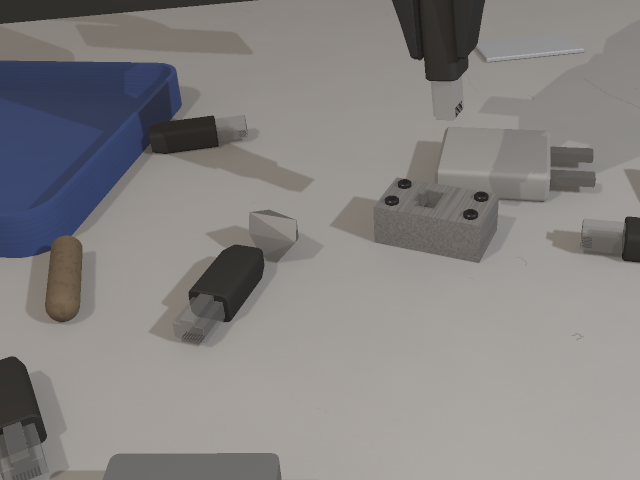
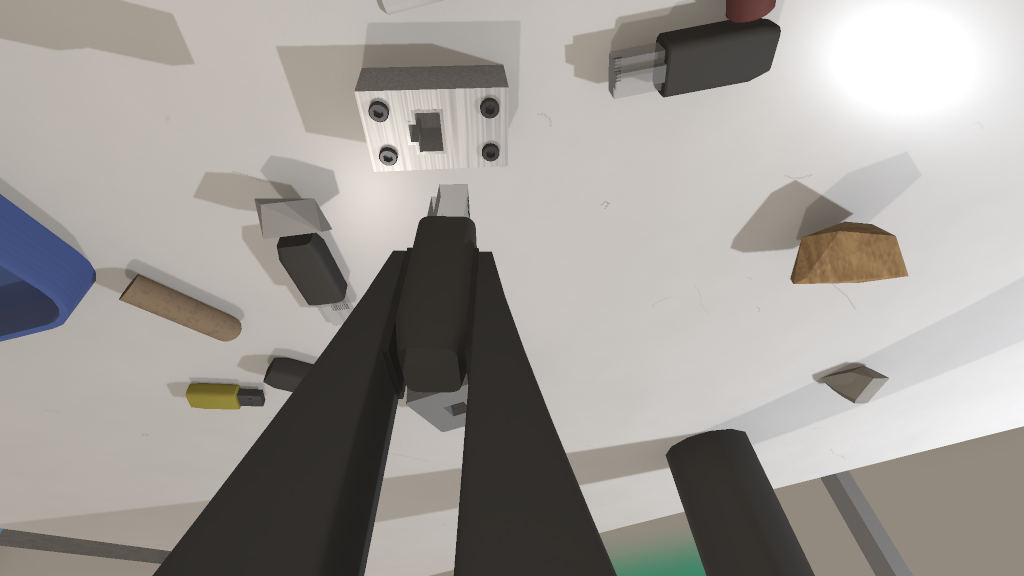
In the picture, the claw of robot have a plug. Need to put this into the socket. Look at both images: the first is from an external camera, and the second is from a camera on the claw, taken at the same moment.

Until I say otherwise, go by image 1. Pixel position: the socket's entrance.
(430, 199)

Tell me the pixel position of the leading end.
(450, 114)

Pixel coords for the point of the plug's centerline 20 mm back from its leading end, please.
(446, 60)

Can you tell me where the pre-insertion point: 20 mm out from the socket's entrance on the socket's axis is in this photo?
(430, 152)

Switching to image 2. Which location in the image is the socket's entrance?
(429, 132)

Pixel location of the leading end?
(455, 204)

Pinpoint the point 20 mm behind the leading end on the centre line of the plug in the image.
(447, 260)

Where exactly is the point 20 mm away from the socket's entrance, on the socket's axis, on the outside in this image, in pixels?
(427, 169)

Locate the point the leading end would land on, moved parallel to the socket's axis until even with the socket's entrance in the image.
(453, 130)

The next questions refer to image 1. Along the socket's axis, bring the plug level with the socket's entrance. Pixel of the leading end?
(448, 202)

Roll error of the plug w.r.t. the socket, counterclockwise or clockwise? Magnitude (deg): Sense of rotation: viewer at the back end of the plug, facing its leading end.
0°

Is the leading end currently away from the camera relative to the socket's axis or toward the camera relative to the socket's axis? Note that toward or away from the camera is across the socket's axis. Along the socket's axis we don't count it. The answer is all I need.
Toward

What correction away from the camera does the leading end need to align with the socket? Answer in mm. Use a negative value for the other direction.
2

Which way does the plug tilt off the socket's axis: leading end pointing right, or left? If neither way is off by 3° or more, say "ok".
Right

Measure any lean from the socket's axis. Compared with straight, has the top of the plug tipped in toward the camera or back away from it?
It has tipped 4 degrees back away from the camera.

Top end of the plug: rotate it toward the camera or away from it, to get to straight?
Toward

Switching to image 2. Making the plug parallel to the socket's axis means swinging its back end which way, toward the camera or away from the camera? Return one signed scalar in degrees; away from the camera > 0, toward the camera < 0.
1

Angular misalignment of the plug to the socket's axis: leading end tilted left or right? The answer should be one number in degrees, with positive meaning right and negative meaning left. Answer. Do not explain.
6

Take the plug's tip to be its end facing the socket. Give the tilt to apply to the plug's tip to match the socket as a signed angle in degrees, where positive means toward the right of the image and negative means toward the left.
-6°
